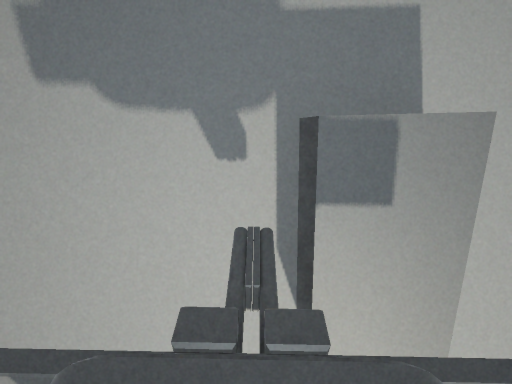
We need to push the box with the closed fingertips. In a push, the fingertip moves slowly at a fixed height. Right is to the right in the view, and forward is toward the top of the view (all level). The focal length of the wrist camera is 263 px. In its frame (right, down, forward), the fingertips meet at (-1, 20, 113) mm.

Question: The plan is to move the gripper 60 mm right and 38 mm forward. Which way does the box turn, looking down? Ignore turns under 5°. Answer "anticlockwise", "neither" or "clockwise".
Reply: clockwise

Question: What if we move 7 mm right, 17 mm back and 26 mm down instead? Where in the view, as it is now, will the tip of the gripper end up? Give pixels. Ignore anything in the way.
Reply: (266, 247)

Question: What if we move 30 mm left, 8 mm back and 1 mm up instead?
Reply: (185, 255)

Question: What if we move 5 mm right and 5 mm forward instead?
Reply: (264, 228)

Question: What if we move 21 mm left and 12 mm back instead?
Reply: (205, 263)

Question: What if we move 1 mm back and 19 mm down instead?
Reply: (253, 223)

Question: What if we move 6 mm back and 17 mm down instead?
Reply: (253, 234)
